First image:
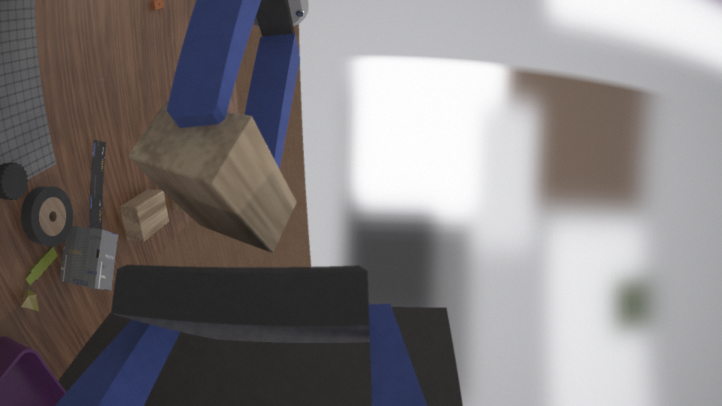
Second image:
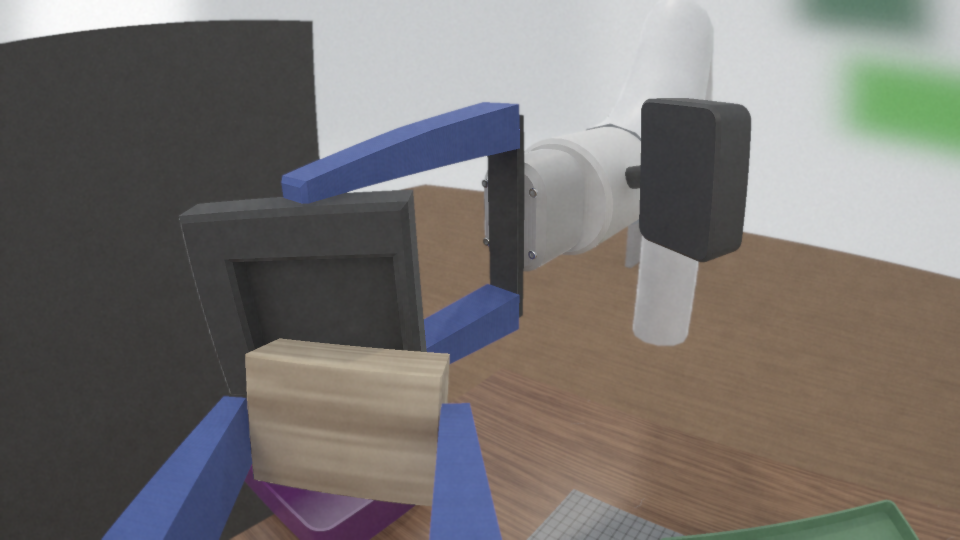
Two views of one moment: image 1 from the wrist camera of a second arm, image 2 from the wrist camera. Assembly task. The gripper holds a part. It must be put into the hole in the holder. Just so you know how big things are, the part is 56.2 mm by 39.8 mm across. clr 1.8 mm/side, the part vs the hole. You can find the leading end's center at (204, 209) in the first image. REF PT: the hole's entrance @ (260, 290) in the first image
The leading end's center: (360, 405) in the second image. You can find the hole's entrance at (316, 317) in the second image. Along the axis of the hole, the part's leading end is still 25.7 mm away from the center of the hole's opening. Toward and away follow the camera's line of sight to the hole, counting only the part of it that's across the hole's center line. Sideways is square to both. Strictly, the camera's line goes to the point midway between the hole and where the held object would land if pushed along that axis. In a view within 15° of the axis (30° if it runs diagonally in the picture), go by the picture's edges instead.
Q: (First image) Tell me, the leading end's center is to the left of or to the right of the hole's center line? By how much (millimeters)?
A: 24.2 mm left
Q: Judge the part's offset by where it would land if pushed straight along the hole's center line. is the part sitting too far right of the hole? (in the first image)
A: no
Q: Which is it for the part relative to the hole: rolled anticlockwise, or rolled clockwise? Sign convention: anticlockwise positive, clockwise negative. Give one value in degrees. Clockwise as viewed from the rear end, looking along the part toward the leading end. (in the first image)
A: -4.7
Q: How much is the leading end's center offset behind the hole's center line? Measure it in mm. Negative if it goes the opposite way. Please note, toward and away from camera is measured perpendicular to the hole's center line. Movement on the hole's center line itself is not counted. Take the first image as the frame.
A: -10.5
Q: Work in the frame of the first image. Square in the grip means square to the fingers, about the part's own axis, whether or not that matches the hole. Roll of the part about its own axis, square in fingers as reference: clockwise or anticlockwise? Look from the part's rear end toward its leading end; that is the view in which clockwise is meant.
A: clockwise
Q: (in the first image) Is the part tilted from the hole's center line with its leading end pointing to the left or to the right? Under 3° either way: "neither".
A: left
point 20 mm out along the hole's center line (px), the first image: (263, 240)
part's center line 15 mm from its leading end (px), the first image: (222, 176)
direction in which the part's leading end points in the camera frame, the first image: [-0.34, 0.85, -0.41]
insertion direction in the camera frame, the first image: [0.02, 0.90, -0.43]
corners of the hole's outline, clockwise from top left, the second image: (230, 264), (391, 259), (404, 367), (257, 365)
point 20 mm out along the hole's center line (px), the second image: (299, 348)
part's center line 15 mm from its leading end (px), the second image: (347, 421)
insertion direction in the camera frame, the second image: [0.00, -0.41, 0.91]
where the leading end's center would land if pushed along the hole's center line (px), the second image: (374, 360)
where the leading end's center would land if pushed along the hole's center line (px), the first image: (195, 278)
